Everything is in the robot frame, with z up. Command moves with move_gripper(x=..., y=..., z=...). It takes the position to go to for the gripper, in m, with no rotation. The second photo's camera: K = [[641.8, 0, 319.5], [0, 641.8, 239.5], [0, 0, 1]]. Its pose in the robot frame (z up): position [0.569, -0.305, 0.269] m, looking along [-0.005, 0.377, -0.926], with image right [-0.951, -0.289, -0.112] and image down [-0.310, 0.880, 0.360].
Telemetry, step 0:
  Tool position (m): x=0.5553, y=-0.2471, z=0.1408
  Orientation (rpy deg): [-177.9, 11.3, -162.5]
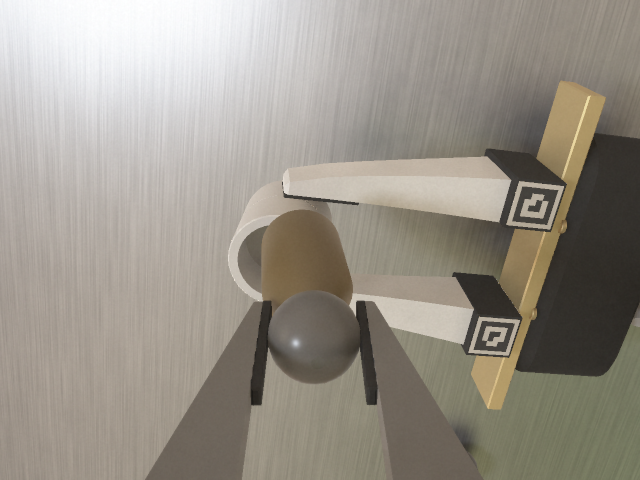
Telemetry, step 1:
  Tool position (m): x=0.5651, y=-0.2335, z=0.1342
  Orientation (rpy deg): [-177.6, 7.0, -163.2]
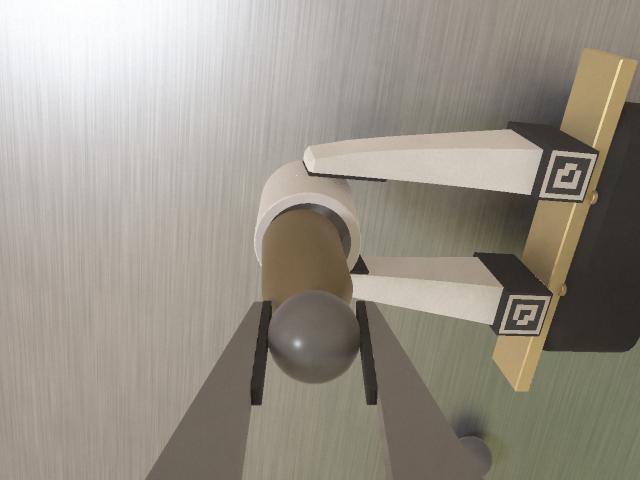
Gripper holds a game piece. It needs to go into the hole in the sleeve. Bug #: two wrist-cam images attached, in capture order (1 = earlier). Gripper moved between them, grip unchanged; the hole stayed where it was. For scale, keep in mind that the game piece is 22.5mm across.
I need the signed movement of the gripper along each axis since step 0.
x=0.0098, y=0.0136, z=-0.0066
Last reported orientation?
[-177.6, 7.0, -163.2]
